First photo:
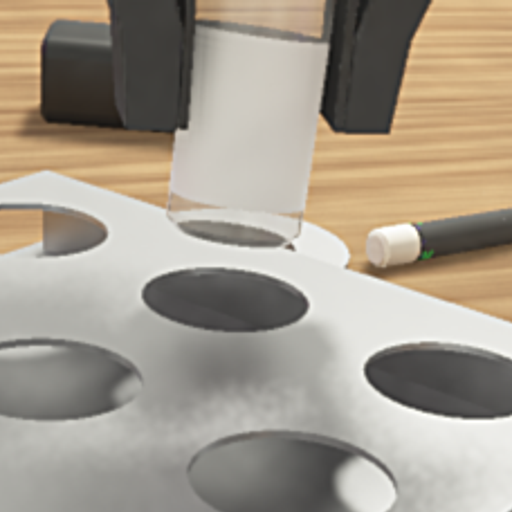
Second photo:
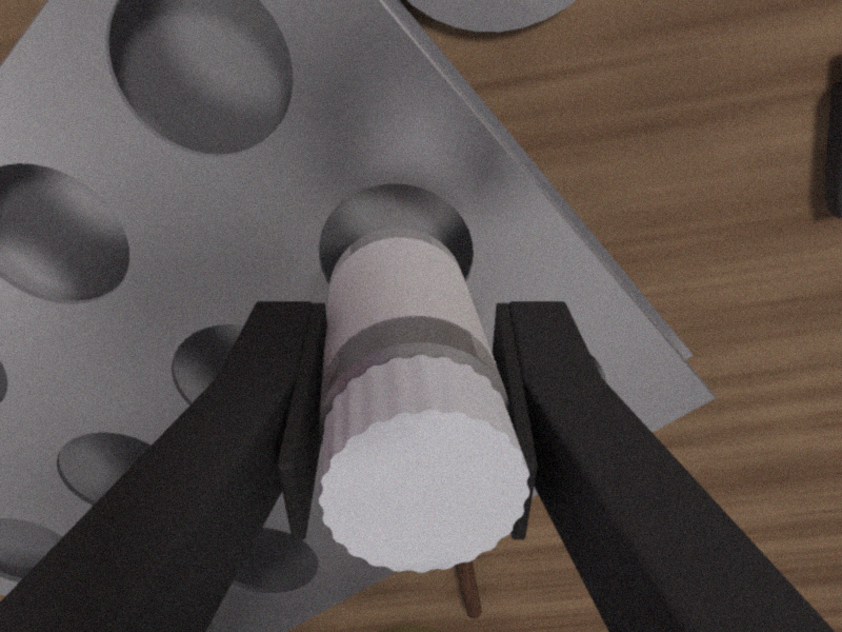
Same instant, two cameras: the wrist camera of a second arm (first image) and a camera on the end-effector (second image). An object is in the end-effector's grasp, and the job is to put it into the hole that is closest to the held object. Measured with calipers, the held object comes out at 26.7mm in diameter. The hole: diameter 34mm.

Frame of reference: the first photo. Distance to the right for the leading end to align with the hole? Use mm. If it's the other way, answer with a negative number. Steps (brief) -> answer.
Leading end at (232, 233), hole at (225, 298)
Gap along the axis ≈ 13.5 mm
Pushed straight in, it lands at (227, 297)
Its miss has a component of 2.0 px to the right
Scale that way ≈ 4.97 px/mm
Offset = 2.0 / 4.97 = 0.4 mm
So: -0.4
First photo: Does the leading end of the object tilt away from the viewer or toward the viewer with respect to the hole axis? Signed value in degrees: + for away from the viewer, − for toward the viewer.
-8
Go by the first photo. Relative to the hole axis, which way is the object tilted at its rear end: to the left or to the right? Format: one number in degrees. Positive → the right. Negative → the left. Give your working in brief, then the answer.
Leading end at (232, 233)
30 mm back along its center line: (253, 78)
If it were straight, that would be at (243, 81)
The difference has a component of 9.6 px to the right
At about 5.29 px/mm, that's 9.6 / 5.29 = 1.8 mm
Its rear end leans asin(1.8 / 30) = 3° that way, so its leading end points to the left
So: 3
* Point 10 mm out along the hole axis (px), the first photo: (229, 251)
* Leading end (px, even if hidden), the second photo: (396, 287)
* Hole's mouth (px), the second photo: (396, 256)
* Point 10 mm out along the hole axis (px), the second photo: (394, 280)
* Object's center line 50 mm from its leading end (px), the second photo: (418, 442)
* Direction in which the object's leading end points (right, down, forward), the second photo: [-0.09, -0.45, 0.89]
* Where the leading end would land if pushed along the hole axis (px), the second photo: (398, 254)
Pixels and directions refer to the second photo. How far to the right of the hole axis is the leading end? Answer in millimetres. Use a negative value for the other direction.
0.5
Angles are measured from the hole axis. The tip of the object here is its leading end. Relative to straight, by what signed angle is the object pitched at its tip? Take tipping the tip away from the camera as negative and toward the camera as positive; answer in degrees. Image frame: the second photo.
-8°
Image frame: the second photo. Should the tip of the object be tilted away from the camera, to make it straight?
No
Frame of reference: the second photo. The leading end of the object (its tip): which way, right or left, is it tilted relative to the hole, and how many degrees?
Left, 5°
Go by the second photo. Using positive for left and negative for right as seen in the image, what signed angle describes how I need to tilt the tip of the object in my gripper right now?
-5°
